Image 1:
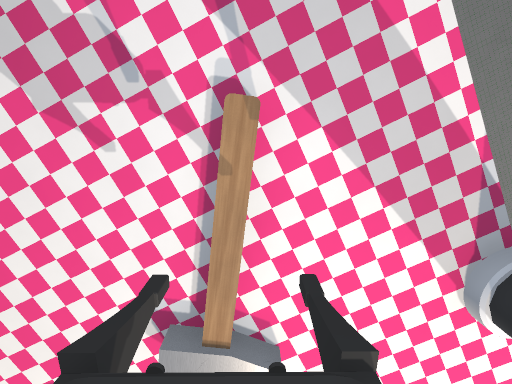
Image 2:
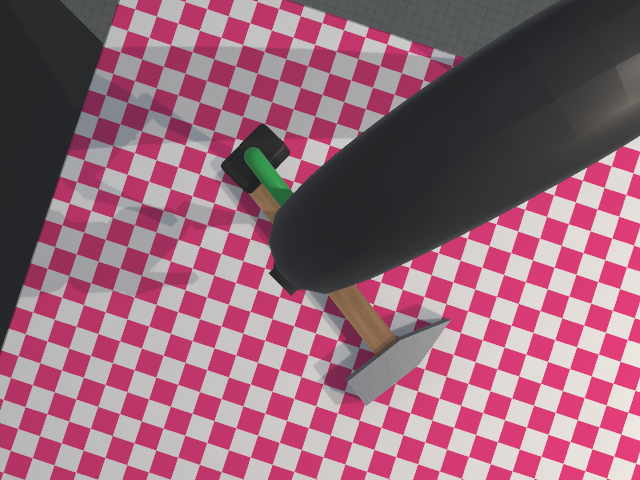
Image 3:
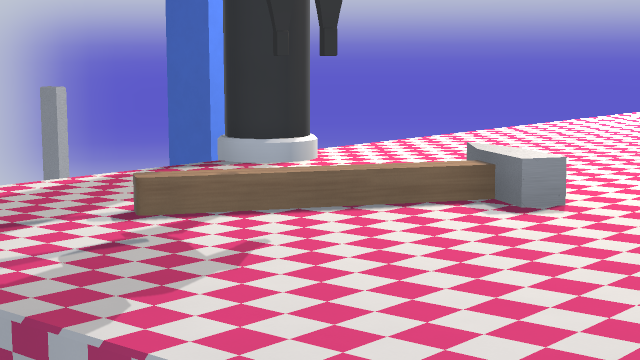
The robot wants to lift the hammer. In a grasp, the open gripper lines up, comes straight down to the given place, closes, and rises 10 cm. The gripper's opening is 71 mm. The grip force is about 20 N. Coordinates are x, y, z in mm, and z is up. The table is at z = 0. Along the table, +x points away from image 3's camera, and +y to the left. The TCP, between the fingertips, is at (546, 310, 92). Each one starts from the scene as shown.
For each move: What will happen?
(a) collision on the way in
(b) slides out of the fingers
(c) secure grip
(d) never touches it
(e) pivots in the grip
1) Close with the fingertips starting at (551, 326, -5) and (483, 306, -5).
a
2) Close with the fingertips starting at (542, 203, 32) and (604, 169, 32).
d
